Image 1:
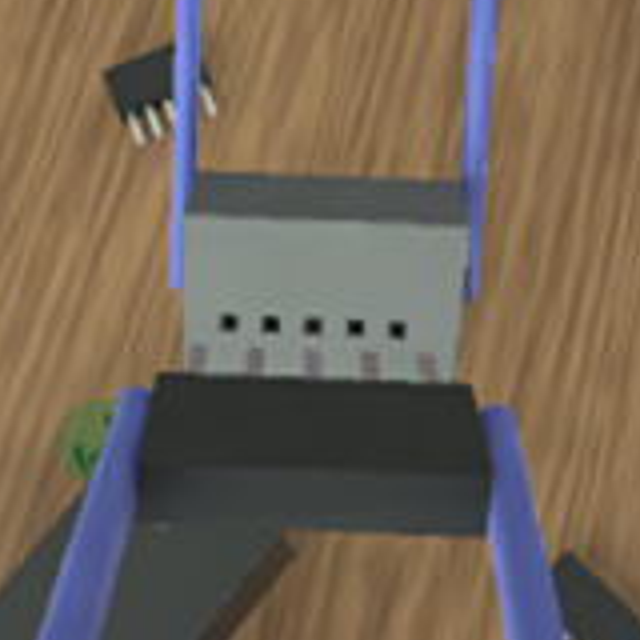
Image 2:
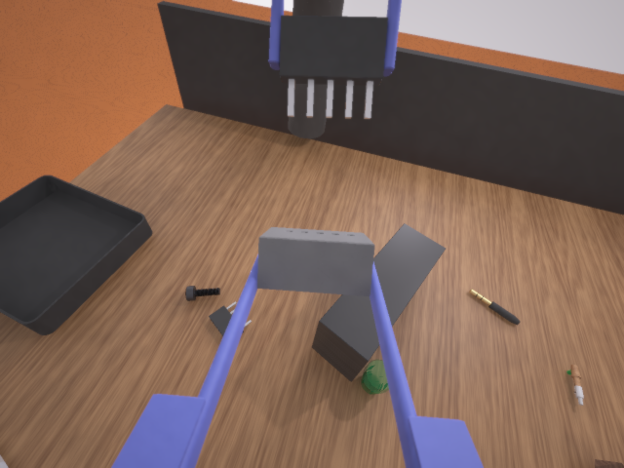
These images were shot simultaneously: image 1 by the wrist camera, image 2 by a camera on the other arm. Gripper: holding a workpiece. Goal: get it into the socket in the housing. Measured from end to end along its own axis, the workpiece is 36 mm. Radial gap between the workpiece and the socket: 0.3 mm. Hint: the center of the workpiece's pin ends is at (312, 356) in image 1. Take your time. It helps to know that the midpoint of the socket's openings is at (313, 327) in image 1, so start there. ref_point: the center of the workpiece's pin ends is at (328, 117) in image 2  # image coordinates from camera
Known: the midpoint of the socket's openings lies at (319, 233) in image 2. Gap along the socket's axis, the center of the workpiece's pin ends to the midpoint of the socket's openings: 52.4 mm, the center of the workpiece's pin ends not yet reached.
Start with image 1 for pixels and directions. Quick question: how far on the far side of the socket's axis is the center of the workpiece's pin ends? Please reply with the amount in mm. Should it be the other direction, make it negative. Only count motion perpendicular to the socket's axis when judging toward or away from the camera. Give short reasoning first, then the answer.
Image 1: leading end at (312, 356), socket at (313, 327)
Image 2: leading end at (328, 117), socket at (319, 233)
Let g be the gap along the axis, d the offset away from image 1's camera, and s the offset to the right in image 1
s ≈ -0.1 mm
In image 1 it looks 4.2 mm out along the axis: 0.44 g + 0.9 d = 4.2
In image 2 it looks 48.6 mm out along the axis: 0.99 g + 0.15 d = 48.6
Solving: g = 52.3 mm, d = -20.9 mm
Answer: -20.9
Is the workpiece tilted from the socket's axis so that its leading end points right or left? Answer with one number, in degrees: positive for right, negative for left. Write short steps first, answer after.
Leading end at (312, 356)
30 mm back along its center line: (312, 472)
If it were straight, that would be at (308, 472)
The difference has a component of 4.6 px right
At about 8.32 px/mm, that's 4.6 / 8.32 = 0.6 mm
Its back end leans asin(0.6 / 30) = 1° that way, so its leading end points left
Answer: -1
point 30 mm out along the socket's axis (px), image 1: (310, 406)
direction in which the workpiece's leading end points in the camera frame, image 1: [0.04, -0.45, 0.89]
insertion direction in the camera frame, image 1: [0.06, -0.45, 0.89]
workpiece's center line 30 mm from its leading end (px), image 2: (332, 38)
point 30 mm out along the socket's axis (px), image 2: (323, 174)
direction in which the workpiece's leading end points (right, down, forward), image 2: [-0.04, 0.99, 0.17]
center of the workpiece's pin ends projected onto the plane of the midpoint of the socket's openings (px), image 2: (320, 240)
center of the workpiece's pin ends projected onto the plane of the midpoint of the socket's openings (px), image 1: (316, 221)
